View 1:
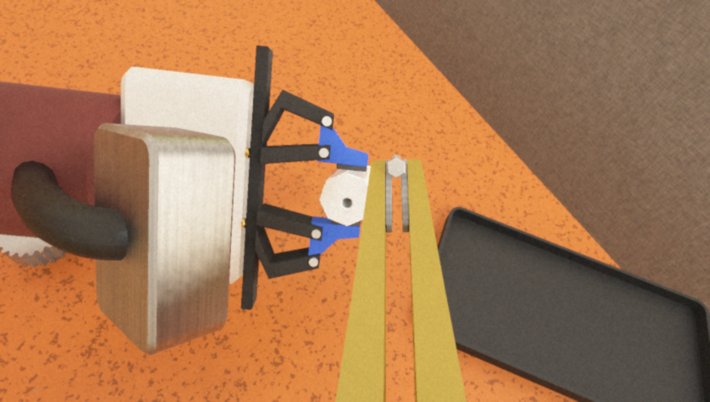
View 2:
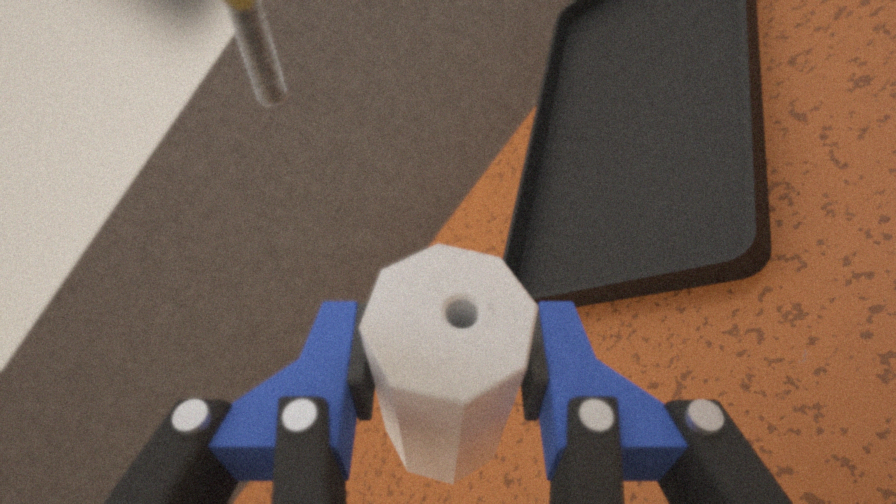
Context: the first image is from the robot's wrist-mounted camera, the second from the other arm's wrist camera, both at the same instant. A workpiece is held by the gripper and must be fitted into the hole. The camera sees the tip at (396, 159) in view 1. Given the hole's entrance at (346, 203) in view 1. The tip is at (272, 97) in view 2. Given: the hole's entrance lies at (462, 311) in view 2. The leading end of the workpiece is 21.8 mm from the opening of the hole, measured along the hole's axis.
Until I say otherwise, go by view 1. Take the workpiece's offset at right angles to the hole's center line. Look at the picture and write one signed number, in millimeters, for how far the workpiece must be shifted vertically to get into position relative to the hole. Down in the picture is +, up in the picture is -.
+23.5 mm

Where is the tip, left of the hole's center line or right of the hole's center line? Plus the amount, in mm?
Right, 23.0 mm

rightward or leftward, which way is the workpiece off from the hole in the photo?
rightward
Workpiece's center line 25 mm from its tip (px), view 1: (396, 167)
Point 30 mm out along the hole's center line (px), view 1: (338, 218)
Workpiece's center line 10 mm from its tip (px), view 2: (251, 29)
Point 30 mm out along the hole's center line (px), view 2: (474, 170)
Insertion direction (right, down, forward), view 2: [-0.02, 0.56, 0.83]
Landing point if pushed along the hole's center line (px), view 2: (305, 202)
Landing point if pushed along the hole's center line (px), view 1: (396, 154)
